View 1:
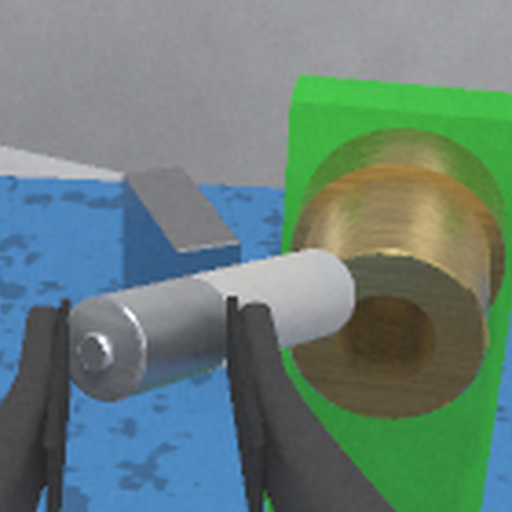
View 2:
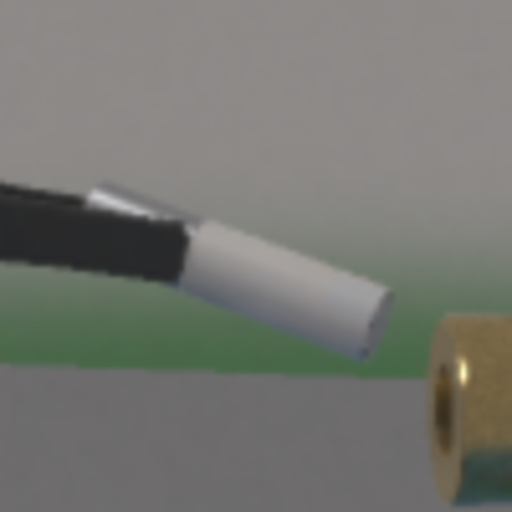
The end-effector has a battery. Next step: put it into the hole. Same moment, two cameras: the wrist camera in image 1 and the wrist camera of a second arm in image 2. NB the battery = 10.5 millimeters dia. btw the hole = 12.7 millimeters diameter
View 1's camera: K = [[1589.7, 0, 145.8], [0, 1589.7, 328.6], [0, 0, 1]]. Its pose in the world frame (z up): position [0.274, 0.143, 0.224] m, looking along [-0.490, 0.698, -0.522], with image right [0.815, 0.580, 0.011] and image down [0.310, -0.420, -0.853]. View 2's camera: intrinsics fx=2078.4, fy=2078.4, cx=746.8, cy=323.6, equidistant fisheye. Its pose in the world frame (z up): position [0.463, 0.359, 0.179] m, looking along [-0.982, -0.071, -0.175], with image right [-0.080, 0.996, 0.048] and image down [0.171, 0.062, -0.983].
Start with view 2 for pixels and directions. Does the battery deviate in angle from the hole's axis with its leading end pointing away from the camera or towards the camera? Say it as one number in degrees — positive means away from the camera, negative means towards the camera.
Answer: -22
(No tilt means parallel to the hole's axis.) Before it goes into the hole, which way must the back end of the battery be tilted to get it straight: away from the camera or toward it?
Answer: The back end must be tilted 22° toward the camera.
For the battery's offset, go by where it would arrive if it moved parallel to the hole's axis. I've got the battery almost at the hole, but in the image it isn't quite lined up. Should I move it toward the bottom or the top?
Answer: bottom
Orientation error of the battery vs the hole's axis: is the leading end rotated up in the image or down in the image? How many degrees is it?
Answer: down, 22°
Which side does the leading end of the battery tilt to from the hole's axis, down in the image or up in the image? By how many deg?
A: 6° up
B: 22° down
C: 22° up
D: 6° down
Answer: B
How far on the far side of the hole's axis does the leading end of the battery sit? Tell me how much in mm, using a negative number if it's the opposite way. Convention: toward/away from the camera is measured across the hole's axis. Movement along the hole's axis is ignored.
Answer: 6.3
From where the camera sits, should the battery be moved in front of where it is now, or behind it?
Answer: in front
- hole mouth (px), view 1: (385, 338)
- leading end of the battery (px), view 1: (317, 292)
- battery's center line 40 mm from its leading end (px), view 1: (124, 343)
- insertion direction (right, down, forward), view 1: [0.20, -0.51, 0.84]
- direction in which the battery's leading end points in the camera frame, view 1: [0.57, -0.15, 0.81]
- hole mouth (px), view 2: (444, 411)
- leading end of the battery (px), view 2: (379, 326)
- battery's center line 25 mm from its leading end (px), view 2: (213, 262)
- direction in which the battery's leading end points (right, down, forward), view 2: [0.94, 0.35, -0.04]
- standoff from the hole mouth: 7.4 mm
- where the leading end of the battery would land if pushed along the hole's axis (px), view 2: (433, 326)
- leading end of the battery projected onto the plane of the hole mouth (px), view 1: (323, 262)
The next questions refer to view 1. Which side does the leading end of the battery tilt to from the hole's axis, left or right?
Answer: right
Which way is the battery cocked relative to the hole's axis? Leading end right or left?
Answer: right
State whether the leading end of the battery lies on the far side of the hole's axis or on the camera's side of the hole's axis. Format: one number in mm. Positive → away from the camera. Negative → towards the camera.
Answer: -9.3
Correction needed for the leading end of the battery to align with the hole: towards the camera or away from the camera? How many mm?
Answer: away, 9.3 mm
